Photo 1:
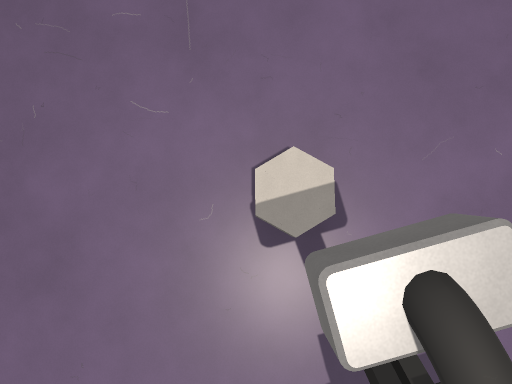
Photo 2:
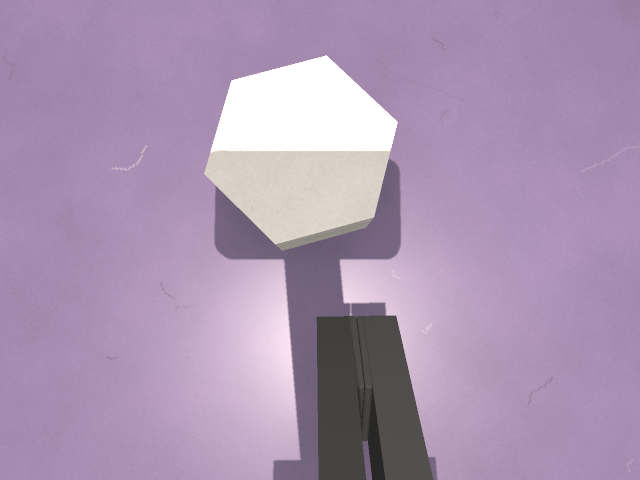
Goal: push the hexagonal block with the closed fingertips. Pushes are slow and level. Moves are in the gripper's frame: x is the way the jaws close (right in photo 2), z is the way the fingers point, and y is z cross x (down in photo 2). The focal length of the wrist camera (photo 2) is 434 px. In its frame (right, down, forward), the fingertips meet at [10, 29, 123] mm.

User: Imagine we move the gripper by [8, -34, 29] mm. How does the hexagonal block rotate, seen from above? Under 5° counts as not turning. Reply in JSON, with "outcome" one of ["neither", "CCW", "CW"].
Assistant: {"outcome": "CCW"}
